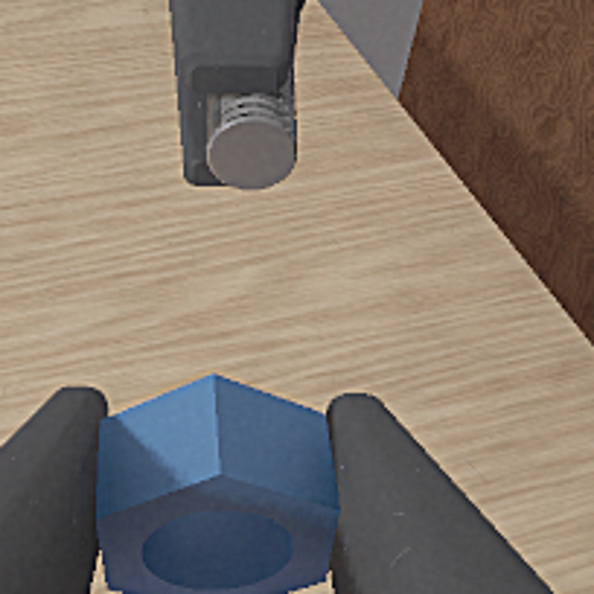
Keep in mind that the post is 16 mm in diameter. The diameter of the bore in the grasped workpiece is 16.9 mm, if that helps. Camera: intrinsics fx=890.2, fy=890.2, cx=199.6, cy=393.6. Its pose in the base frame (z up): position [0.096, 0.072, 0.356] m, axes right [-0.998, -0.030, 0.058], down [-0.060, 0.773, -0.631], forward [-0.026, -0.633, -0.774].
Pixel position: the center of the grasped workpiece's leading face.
(211, 454)

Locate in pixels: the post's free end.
(252, 156)

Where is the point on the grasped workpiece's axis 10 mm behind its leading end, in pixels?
(216, 524)

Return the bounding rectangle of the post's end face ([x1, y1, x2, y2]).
[209, 121, 294, 190]

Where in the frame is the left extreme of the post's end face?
(209, 156)

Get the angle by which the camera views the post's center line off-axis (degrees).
38.1 degrees

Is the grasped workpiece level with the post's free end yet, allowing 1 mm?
no

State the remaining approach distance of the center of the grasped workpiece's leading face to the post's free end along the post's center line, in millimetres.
64.5 mm

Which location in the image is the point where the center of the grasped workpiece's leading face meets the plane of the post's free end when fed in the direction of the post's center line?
(221, 123)

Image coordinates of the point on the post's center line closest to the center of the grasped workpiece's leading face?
(253, 483)

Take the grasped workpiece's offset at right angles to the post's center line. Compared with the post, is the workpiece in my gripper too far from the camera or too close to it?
It's too close to the camera.

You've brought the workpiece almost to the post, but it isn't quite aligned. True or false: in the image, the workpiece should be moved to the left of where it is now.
False

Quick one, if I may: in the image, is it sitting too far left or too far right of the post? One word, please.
left

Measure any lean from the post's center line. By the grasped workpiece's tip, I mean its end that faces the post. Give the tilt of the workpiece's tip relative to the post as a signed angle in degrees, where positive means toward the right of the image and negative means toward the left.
-4.2°

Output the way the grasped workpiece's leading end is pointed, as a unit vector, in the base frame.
[0.07, -1.00, -0.03]

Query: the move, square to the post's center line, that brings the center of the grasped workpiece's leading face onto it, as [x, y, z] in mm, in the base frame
[-5.6, -0.3, -6.3]

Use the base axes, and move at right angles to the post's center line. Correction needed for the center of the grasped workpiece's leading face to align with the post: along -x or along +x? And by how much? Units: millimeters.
-x, 5.6 mm

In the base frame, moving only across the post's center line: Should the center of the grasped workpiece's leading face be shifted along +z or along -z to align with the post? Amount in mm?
-z, 6.3 mm

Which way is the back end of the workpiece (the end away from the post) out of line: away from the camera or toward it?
Toward it
